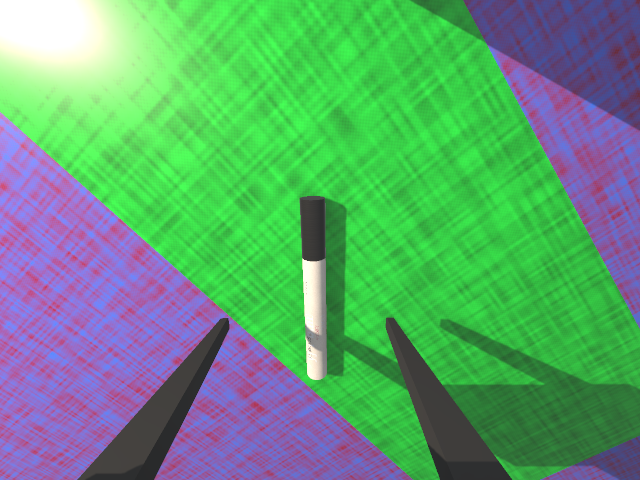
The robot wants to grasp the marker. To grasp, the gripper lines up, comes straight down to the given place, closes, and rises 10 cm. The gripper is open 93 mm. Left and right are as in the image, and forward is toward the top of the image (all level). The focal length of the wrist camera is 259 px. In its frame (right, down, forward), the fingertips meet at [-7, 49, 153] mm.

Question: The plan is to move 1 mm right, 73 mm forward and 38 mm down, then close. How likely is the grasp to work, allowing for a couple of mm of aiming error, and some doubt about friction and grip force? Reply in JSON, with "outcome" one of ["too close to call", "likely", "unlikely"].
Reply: {"outcome": "too close to call"}

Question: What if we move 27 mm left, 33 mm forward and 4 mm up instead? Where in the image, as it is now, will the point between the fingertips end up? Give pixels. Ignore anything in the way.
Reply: [255, 275]

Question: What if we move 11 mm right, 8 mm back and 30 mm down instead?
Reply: [325, 305]

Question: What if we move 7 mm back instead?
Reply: [307, 331]

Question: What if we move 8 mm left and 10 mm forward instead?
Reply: [292, 307]

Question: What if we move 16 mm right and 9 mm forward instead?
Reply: [334, 310]

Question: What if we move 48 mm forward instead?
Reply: [305, 246]

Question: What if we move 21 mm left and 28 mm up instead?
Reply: [261, 357]
